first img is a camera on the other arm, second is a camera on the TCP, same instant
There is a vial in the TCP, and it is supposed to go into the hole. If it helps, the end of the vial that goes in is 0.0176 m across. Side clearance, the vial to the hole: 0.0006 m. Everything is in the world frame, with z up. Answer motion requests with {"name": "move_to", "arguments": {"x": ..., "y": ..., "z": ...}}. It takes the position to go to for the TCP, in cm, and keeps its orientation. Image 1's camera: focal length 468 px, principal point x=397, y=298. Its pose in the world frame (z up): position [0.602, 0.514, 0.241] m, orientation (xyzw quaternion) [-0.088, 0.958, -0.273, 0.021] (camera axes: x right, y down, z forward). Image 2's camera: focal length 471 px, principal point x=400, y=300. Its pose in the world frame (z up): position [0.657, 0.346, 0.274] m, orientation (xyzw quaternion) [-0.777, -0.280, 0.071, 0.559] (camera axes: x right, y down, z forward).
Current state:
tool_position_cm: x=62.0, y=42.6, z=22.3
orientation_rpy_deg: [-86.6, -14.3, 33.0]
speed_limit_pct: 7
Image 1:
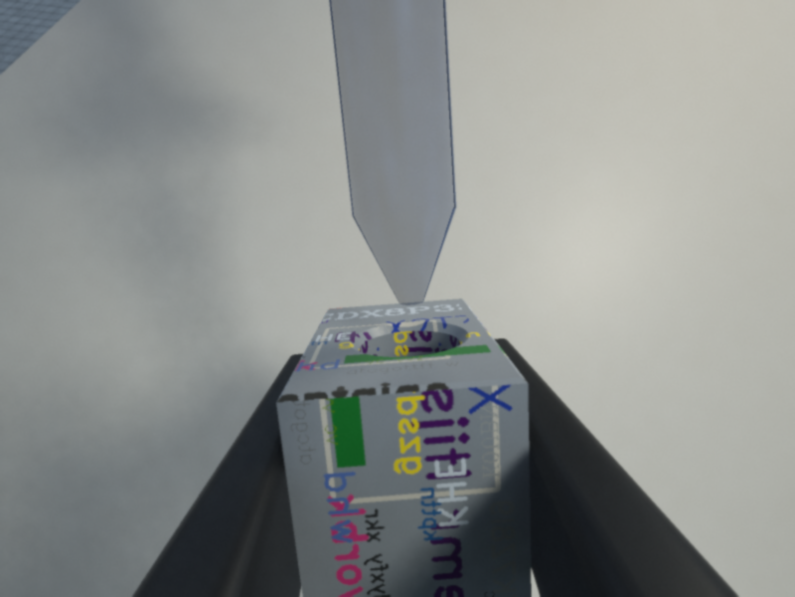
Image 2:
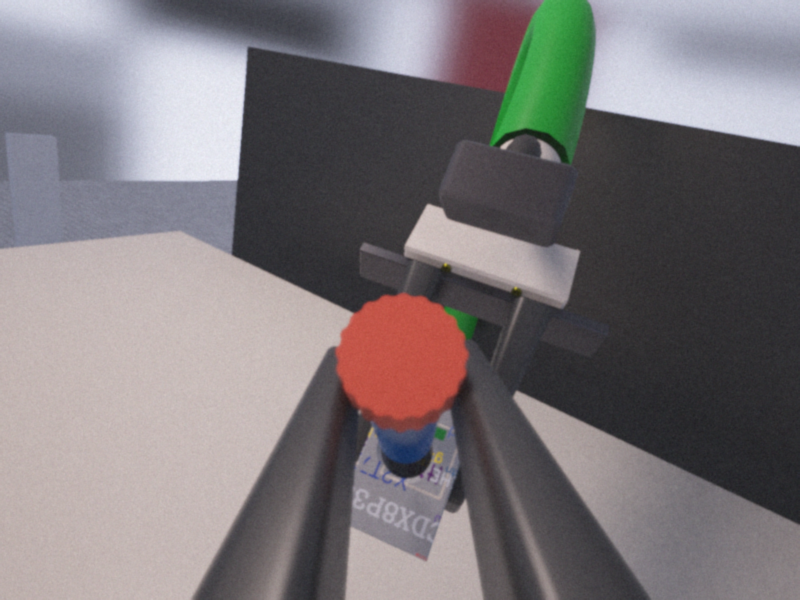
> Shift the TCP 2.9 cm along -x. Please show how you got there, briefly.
Now at x=62.0, y=42.6, z=22.3
Move by x=-2.9, y=0.0, z=0.0
x: 62.0 - 2.9 = 59.1
y: 42.6 + 0.0 = 42.6
z: 22.3 + 0.0 = 22.3
Answer: {"name": "move_to", "arguments": {"x": 59.1, "y": 42.6, "z": 22.3}}
